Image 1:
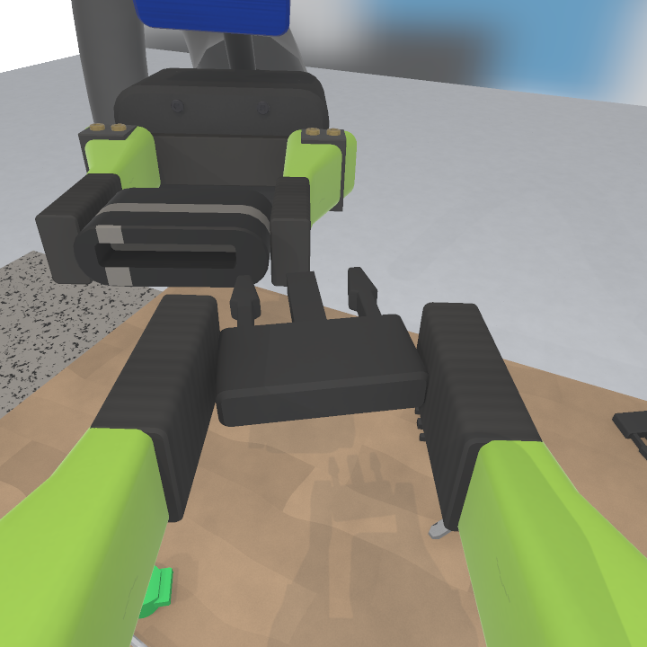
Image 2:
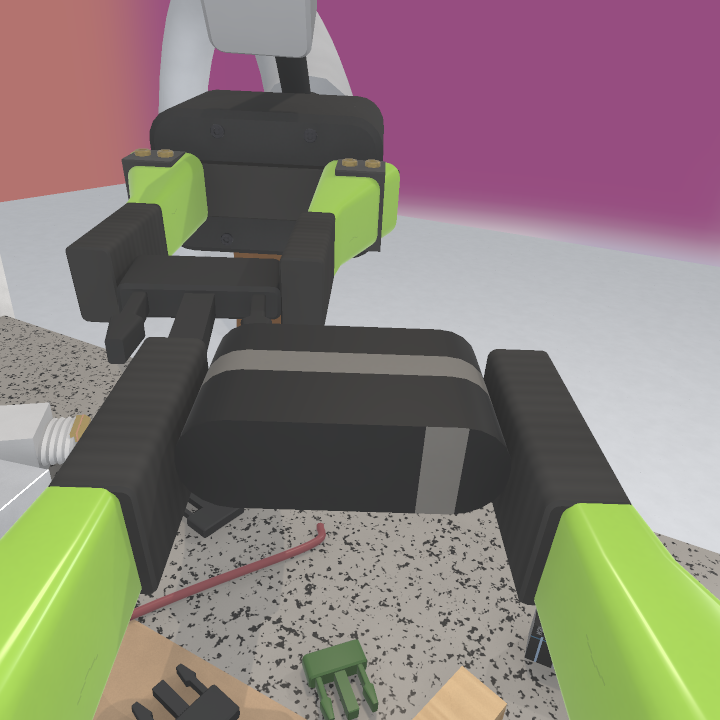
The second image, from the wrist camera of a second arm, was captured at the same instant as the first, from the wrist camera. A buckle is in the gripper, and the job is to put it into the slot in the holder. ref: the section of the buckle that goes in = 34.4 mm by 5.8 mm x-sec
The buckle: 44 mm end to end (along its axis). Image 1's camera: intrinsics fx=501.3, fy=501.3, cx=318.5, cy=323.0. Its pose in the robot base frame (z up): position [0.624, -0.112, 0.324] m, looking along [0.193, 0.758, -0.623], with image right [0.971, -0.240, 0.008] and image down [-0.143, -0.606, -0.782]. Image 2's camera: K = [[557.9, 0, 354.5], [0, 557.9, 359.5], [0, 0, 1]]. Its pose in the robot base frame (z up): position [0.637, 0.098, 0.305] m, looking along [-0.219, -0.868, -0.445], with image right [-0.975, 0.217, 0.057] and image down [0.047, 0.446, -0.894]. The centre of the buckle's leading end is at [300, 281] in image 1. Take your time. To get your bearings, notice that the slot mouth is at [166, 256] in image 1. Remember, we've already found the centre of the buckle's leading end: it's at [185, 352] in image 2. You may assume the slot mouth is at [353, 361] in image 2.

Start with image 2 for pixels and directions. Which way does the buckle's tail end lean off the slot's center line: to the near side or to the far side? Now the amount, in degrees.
3° to the far side

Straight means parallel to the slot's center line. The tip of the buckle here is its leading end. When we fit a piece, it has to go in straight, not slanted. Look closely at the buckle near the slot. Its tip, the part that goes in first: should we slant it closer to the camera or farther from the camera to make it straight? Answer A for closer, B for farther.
B

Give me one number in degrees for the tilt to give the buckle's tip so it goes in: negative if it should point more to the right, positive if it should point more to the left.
+6°

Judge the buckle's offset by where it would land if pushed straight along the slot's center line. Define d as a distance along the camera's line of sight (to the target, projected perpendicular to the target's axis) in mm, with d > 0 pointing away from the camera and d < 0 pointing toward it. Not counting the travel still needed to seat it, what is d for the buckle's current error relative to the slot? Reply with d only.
12

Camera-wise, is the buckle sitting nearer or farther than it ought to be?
farther

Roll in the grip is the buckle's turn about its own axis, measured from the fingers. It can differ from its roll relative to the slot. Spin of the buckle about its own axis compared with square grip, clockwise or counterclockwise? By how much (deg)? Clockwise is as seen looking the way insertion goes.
2° counterclockwise

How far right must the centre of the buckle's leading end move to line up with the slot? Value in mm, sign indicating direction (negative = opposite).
32

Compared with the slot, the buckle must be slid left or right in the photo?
Right

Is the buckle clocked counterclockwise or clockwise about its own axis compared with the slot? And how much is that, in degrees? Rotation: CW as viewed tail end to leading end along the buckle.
2° counterclockwise

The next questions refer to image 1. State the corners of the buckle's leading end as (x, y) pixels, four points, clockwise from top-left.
[236, 275], [361, 266], [360, 286], [239, 296]

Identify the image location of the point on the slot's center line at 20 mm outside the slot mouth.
[145, 295]

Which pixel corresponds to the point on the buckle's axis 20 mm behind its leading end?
[309, 326]

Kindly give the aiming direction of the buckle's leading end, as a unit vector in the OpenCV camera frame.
[-0.13, -0.56, 0.82]

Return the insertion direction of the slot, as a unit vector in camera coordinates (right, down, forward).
[-0.02, -0.55, 0.84]

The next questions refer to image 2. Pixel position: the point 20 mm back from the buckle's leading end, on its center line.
[198, 309]

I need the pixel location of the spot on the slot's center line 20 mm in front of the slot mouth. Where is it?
[354, 313]

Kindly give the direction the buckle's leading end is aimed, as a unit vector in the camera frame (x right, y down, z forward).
[0.11, 0.51, -0.85]

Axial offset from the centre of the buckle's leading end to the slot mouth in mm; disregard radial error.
7 mm

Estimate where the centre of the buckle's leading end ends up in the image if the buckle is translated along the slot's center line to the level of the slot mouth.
[177, 369]

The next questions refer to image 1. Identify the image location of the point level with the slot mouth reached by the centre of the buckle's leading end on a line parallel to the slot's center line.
[300, 269]
